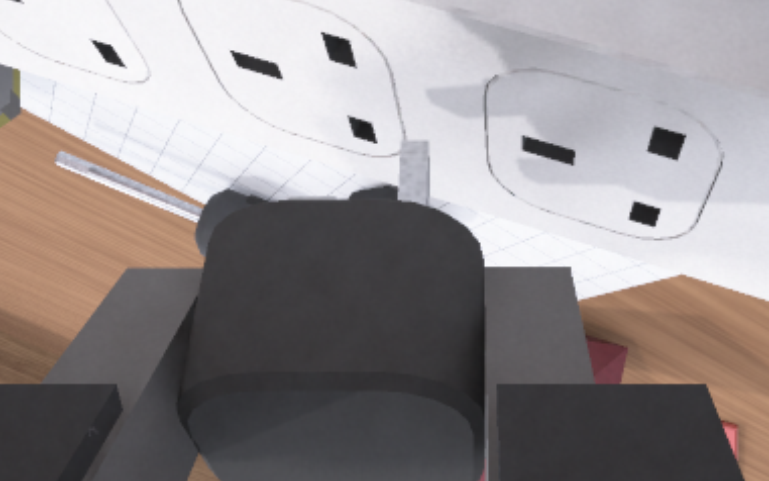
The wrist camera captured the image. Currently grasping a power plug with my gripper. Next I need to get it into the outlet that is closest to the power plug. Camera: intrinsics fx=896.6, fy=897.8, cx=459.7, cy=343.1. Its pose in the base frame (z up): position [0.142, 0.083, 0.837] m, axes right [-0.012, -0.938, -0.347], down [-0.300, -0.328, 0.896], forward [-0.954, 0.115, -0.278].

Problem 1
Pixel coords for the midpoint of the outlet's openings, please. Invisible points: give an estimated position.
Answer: (298, 77)

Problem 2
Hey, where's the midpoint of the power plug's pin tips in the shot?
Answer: (360, 202)

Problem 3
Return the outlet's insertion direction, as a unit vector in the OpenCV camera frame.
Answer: [0.35, -0.90, 0.28]

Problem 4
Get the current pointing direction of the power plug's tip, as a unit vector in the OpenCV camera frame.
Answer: [0.01, -0.85, 0.52]

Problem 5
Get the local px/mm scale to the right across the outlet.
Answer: 6.4

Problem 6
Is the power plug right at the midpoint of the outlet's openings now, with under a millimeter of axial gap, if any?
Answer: No

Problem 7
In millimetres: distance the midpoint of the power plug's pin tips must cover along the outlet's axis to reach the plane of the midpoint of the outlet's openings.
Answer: 16 mm

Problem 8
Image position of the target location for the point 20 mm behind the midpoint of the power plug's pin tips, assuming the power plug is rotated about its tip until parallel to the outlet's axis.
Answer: (311, 313)

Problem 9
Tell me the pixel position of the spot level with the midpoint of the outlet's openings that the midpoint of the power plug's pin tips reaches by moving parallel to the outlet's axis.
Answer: (396, 120)

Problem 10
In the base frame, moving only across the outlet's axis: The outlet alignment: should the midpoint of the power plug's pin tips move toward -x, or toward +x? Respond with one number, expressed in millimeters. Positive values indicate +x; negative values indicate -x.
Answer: 4

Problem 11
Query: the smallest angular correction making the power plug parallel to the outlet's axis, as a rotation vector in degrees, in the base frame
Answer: [-20, -14, 0]

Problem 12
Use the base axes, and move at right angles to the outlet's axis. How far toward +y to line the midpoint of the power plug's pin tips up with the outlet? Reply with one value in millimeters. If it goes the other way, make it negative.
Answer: 17

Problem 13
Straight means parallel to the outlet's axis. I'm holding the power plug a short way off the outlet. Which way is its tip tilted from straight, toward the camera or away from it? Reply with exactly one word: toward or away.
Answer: away

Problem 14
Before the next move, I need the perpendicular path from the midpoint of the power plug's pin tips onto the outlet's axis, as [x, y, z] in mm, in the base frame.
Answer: [3.5, 17.0, 0.0]

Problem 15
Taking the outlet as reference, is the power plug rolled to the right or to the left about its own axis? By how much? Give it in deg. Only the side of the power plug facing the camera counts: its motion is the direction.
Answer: 0 degrees

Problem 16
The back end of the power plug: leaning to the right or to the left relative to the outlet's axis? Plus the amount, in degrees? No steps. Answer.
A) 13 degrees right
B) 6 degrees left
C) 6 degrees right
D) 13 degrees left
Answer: A

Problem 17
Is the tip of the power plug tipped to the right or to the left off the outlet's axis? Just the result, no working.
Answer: Left

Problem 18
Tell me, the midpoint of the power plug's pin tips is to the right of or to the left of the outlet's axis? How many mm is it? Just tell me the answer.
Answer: 17 mm right

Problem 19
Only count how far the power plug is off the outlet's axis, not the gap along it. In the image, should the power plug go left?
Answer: Yes

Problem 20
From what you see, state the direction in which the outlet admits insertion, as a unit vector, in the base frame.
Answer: [0.00, 0.00, -1.00]

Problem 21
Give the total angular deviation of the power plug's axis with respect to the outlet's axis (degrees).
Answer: 24
